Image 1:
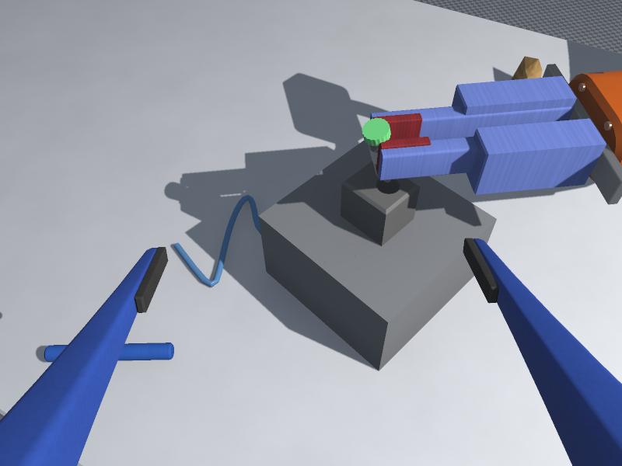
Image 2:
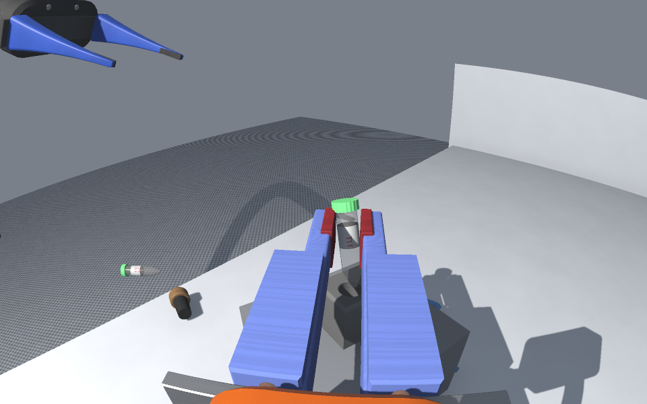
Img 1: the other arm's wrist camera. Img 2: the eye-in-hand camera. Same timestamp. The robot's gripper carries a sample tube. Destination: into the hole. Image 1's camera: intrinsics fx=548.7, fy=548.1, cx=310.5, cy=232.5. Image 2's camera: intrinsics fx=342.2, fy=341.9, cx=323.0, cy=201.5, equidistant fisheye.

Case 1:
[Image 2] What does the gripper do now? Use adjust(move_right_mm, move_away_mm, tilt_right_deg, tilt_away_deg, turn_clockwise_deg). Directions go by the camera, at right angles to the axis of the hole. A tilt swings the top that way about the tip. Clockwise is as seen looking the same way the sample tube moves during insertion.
adjust(-2.0, 0.2, 8, -15, 0)
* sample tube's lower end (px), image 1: (388,180)
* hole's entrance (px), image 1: (388,184)
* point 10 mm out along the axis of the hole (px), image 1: (389,173)
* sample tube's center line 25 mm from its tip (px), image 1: (382,157)
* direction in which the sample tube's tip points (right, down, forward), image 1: [0.25, 0.46, 0.85]
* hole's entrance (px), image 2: (350,288)
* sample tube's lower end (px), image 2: (354,286)
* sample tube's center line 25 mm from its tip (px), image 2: (350,246)
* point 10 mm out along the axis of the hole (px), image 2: (351,275)
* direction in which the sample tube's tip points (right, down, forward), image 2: [0.12, 0.98, 0.15]
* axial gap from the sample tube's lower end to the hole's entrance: 1.7 mm
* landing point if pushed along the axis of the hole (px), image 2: (354,288)
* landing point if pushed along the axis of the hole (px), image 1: (387,182)
